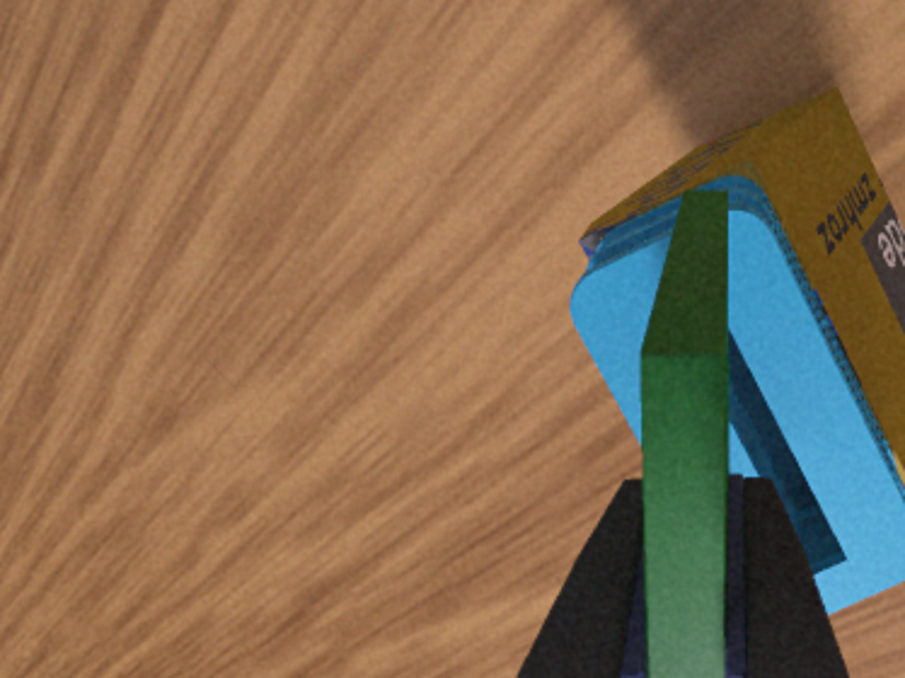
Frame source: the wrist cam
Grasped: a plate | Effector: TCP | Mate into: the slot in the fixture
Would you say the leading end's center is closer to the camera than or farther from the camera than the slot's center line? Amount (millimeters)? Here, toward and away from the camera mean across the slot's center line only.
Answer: closer, 19 mm
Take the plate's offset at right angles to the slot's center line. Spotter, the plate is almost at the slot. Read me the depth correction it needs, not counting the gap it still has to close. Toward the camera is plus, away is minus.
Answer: -19 mm
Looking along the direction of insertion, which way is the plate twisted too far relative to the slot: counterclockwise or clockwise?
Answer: clockwise
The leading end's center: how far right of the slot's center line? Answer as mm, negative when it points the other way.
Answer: -9
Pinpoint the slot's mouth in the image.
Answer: [765, 444]
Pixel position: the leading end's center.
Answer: [707, 351]
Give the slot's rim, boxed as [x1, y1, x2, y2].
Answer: [677, 303, 847, 576]
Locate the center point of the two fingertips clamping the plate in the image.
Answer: [698, 495]
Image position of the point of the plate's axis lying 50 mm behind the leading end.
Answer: [695, 522]
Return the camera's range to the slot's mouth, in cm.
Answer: 16.0 cm
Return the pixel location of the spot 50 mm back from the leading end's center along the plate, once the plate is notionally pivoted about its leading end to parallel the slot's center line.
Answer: [695, 522]
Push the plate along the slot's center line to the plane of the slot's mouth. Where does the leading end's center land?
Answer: [708, 335]
